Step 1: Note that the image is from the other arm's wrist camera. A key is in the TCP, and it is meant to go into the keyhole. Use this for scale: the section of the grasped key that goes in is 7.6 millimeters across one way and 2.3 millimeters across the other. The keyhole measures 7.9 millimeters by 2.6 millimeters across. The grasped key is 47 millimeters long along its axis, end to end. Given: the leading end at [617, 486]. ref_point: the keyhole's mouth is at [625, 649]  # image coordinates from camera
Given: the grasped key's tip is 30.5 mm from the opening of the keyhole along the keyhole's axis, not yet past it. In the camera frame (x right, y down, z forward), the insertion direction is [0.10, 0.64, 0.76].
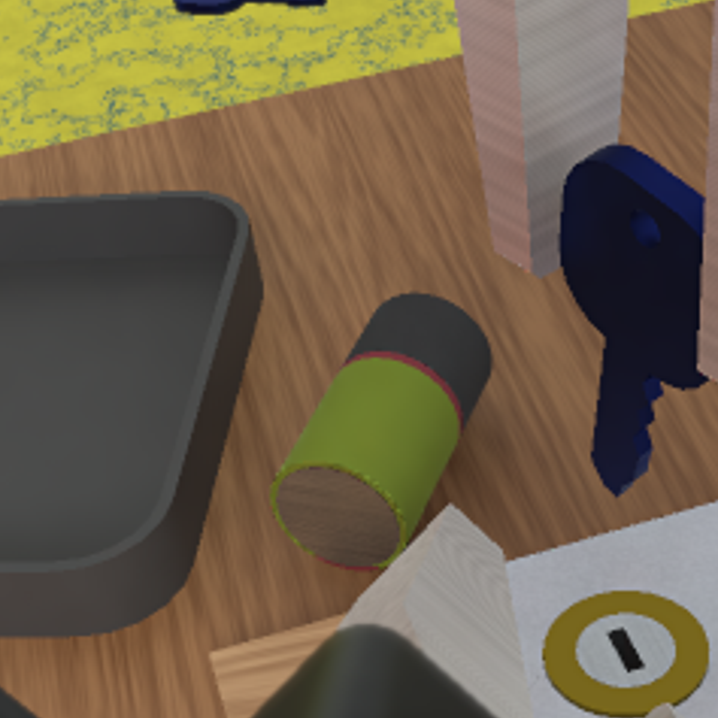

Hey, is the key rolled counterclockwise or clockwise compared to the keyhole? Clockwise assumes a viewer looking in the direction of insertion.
Counterclockwise

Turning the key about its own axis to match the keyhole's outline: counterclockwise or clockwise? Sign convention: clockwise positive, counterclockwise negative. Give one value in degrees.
+23

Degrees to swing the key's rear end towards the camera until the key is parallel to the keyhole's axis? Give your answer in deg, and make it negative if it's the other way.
-12

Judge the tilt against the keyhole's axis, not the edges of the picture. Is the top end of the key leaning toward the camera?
Yes

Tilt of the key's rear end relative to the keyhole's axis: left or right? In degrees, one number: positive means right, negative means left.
+5

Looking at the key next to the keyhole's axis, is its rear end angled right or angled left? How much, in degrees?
5° right

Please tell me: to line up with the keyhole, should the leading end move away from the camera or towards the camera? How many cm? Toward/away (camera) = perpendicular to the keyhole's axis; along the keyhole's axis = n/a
0.06 cm away

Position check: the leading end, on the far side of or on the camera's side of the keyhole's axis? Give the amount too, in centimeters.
0.06 cm to the camera's side

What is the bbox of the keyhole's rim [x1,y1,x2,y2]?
[606, 627, 645, 672]

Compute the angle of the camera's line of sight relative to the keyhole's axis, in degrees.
42

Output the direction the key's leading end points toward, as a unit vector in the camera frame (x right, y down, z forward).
[0.03, 0.46, 0.89]

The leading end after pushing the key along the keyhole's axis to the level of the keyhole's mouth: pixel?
[616, 653]

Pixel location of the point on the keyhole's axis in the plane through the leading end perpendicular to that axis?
[627, 483]
